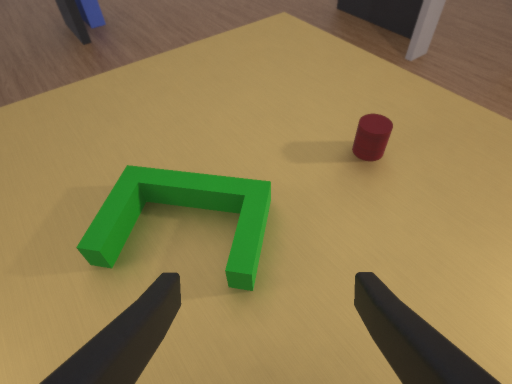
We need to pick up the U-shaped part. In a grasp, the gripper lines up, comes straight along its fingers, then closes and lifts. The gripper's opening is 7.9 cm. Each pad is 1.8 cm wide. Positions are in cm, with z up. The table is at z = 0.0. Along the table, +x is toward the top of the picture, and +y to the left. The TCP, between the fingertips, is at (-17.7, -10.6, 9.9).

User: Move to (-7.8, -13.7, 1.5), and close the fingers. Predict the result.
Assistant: A finger hits the U-shaped part on the way in.

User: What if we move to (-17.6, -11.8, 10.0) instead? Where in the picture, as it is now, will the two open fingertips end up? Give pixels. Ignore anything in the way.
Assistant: (207, 287) and (381, 287)

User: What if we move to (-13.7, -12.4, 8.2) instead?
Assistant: (227, 237) and (366, 236)

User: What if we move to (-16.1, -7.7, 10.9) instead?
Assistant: (118, 250) and (288, 249)

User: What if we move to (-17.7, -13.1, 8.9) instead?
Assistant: (237, 299) and (403, 299)

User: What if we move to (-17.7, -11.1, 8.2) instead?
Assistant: (197, 304) and (358, 305)

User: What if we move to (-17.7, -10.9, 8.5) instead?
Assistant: (192, 302) and (355, 302)

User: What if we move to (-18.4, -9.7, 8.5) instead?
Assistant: (164, 318) and (331, 319)
